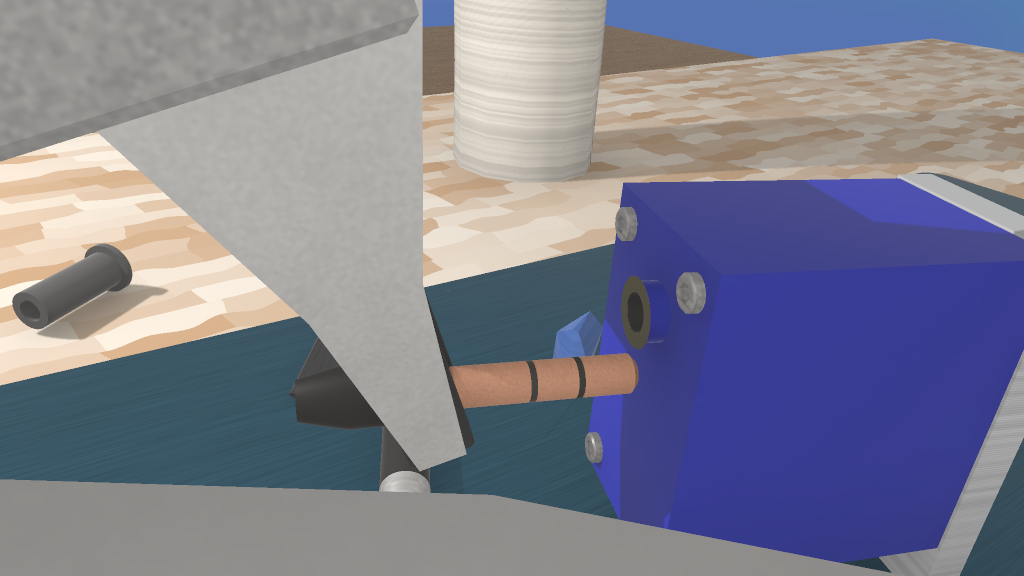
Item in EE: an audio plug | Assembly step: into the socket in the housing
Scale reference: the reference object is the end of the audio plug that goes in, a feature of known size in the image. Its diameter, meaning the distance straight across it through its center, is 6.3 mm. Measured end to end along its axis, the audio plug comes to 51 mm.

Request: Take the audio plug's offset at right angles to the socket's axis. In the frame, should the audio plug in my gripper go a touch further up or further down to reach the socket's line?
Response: up

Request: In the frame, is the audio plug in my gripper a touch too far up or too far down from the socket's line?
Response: down
